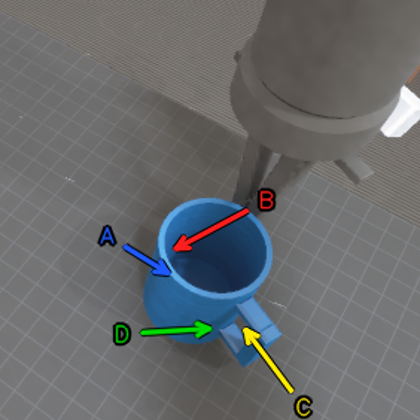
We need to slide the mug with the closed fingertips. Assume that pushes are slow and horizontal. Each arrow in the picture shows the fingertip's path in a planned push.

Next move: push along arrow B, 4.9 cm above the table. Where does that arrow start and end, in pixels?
From (246, 210) to (176, 248)

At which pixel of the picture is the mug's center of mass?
(205, 285)

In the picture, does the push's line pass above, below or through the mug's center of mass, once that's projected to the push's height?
Above it

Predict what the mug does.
It slides, and turns counterclockwise by about 35° (seen from above).
